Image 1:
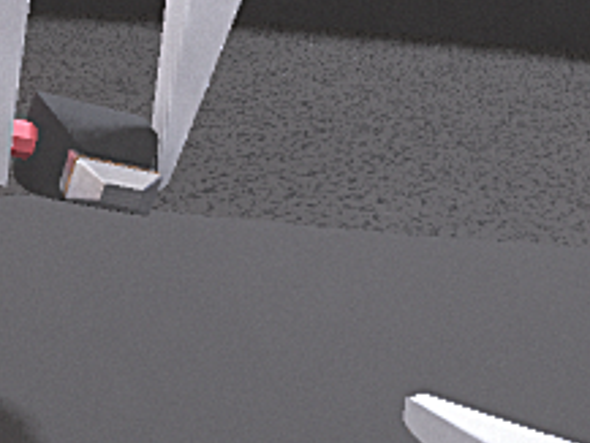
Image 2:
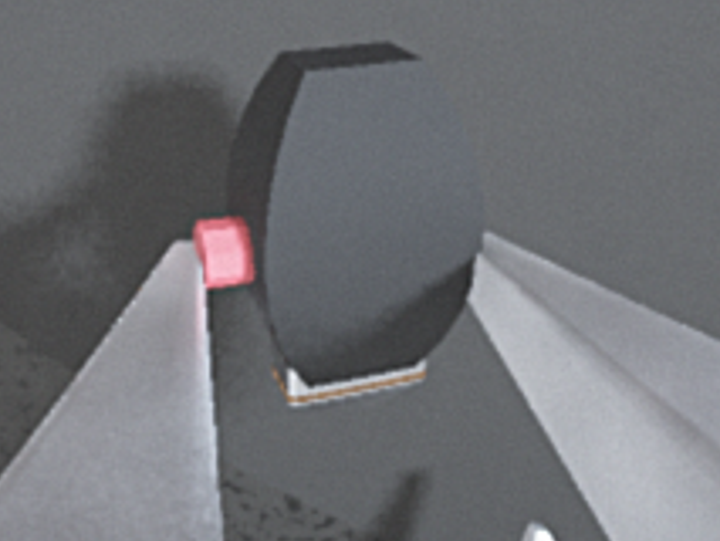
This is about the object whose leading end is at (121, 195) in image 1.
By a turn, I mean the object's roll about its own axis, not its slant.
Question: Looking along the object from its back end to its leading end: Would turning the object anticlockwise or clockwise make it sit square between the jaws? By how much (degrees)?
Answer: Clockwise, 10 degrees
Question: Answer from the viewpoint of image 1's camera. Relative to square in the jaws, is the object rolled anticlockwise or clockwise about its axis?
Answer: Clockwise
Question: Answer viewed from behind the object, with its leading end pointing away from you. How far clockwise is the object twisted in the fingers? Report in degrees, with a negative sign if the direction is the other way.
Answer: -10
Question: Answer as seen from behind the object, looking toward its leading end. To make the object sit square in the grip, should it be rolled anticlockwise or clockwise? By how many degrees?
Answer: Clockwise, 10 degrees
